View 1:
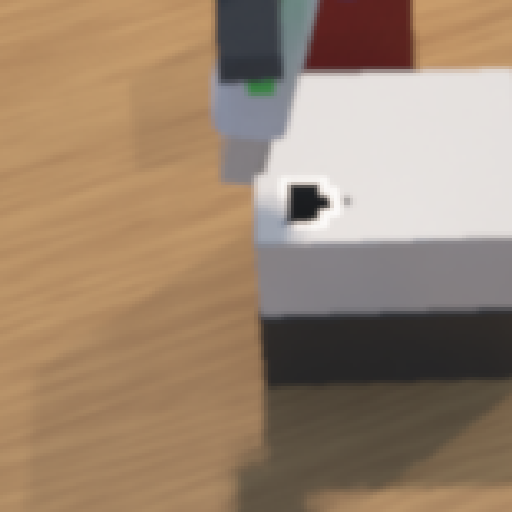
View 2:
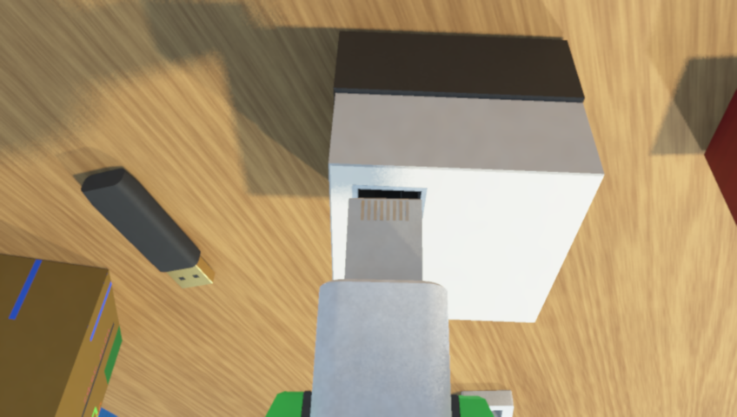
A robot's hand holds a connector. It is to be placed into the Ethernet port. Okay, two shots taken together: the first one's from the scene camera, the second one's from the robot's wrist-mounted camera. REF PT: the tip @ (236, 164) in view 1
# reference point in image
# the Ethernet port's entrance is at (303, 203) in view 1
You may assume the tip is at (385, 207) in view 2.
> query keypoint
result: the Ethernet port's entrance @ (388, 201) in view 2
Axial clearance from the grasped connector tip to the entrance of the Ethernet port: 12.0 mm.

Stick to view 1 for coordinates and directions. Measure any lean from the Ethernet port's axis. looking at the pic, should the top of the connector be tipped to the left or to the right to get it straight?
left

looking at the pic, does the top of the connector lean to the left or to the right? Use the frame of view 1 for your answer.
right

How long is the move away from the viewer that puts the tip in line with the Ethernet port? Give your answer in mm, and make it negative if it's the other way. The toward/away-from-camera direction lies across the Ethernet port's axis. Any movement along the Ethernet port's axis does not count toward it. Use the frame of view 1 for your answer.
0

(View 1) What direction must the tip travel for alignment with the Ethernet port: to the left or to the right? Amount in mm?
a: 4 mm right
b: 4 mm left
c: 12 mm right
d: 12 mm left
c
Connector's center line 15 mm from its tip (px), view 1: (248, 108)
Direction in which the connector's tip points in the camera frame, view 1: [-0.25, 0.67, 0.70]
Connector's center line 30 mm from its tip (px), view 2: (381, 397)
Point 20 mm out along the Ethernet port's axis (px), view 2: (387, 291)
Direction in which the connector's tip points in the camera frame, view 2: [0.03, -0.89, 0.46]
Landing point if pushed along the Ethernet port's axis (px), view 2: (385, 155)
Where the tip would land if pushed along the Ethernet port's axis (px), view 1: (240, 209)
